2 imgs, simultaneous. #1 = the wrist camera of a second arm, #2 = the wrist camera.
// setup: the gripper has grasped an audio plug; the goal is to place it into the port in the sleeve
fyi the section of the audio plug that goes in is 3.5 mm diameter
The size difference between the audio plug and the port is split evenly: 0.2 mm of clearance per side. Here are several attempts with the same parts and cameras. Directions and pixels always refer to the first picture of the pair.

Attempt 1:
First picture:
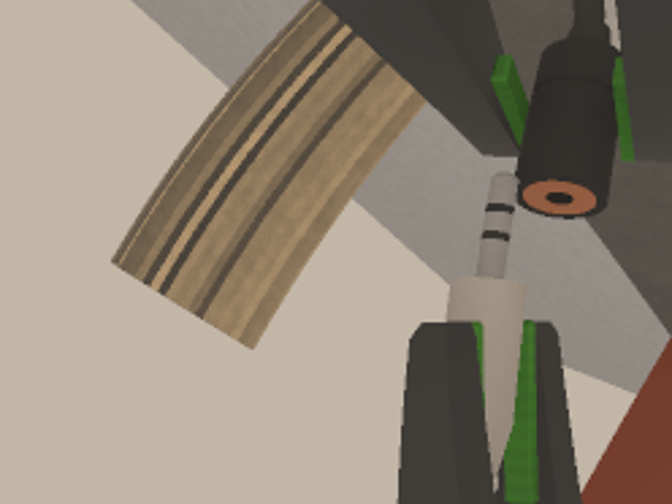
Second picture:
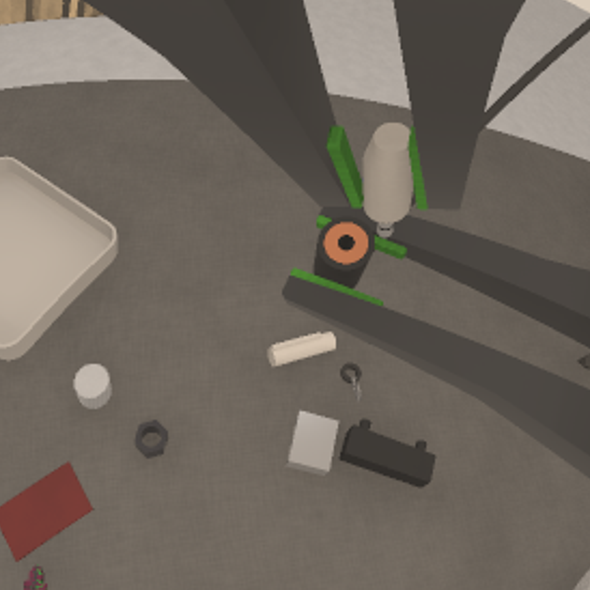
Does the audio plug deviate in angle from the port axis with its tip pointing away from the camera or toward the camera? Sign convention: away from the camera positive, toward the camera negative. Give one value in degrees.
-10
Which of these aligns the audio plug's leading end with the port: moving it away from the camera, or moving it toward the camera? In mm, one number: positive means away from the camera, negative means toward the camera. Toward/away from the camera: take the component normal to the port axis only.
+5.1
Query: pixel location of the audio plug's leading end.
(505, 175)
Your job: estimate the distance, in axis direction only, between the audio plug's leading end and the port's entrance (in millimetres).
0.4

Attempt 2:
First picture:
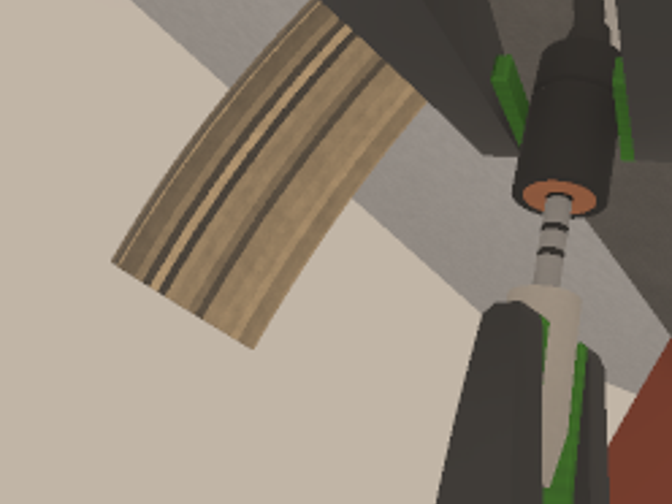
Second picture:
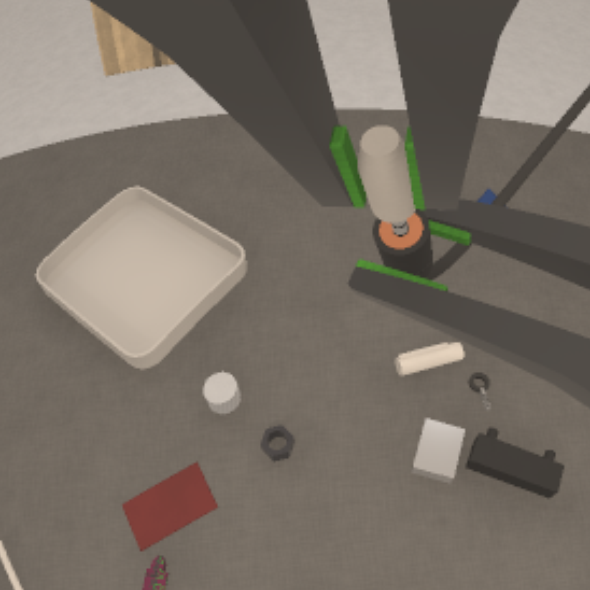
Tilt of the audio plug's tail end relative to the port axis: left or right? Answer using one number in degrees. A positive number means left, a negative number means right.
0
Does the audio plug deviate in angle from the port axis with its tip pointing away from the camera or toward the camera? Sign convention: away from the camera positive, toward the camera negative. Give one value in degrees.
0
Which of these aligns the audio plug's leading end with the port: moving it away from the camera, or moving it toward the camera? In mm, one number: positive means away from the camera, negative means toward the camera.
0.0
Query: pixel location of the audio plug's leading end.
(559, 199)
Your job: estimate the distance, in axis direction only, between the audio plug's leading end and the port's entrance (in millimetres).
0.2

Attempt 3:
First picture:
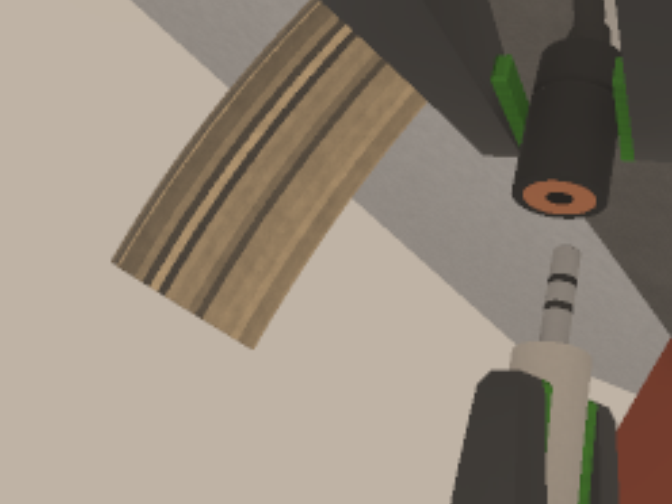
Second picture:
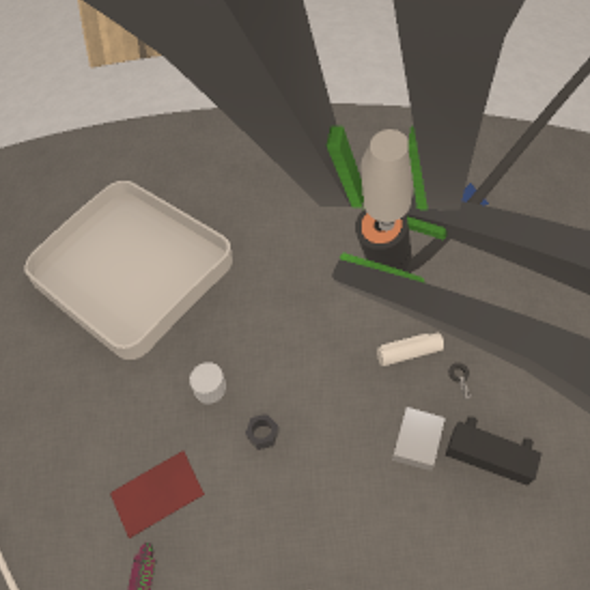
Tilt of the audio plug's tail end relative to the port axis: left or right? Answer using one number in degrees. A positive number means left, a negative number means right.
+1
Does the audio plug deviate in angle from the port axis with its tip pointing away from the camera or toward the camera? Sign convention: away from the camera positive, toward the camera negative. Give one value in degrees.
+6
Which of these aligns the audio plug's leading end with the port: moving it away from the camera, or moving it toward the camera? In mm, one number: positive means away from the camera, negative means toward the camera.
+3.8
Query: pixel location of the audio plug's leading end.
(567, 249)
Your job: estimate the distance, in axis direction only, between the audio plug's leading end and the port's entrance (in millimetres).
8.9

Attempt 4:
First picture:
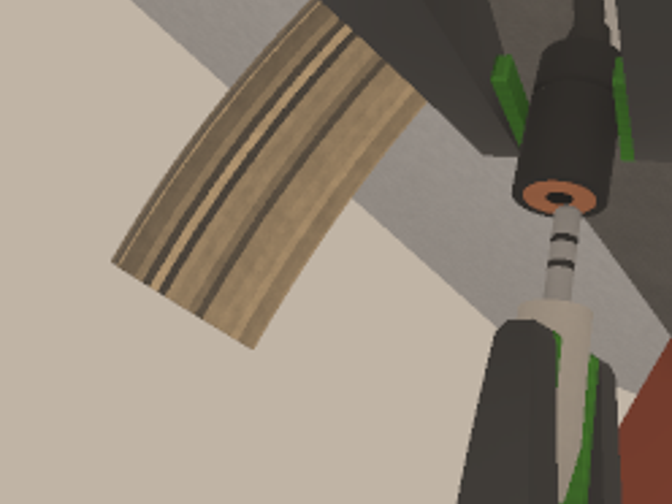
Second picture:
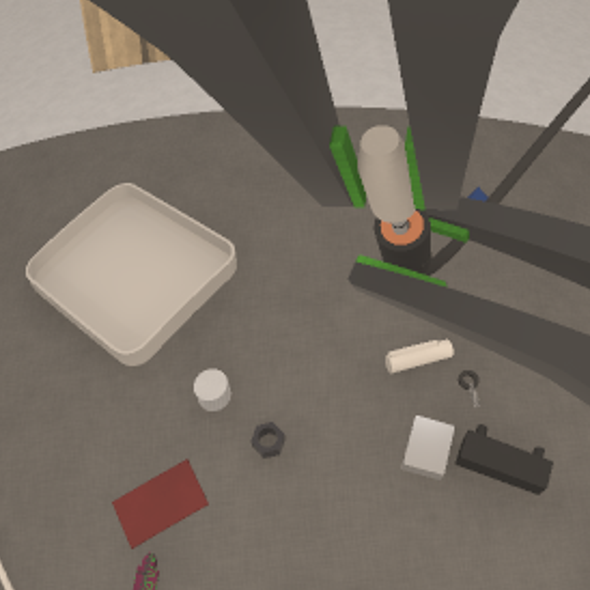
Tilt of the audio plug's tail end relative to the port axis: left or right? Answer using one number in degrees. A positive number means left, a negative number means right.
-1
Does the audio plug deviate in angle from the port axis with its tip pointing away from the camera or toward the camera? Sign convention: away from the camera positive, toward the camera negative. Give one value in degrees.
-1
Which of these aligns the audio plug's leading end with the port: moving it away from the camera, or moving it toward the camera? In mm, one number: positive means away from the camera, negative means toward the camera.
+0.8
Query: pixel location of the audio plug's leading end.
(568, 208)
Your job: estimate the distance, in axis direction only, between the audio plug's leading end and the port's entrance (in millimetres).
1.8

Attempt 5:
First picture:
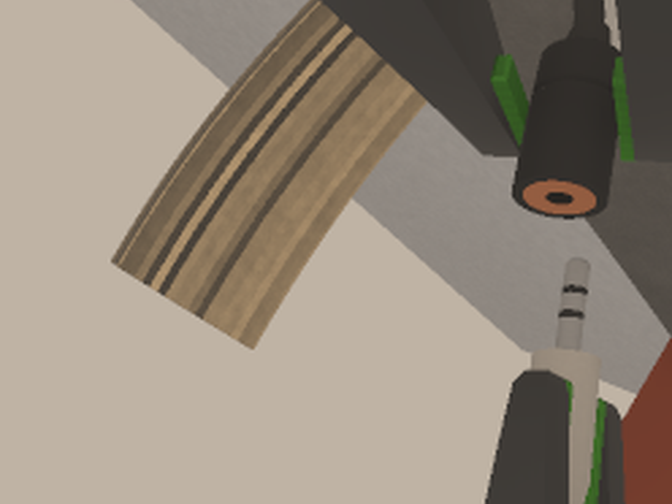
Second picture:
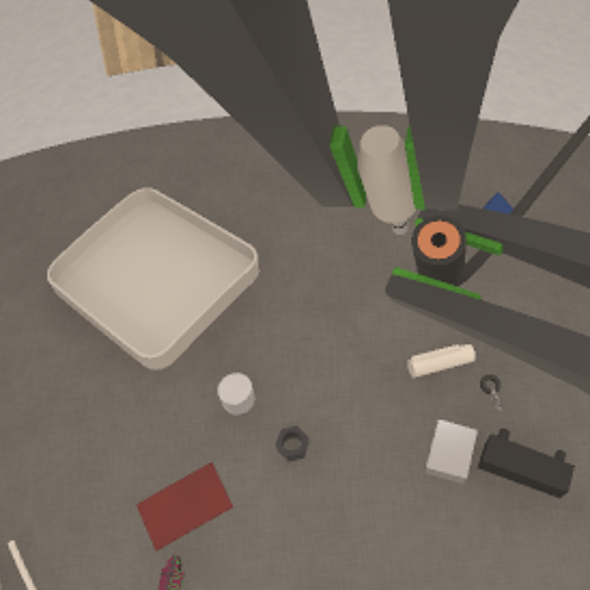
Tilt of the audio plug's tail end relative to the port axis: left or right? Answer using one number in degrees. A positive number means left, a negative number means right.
0
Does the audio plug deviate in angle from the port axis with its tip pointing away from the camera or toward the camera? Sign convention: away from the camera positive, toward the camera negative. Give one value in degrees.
0
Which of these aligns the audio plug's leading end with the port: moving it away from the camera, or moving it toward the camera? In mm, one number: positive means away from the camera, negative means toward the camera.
-7.4
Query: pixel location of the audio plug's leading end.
(578, 261)
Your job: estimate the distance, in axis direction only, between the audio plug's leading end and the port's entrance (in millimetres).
5.8
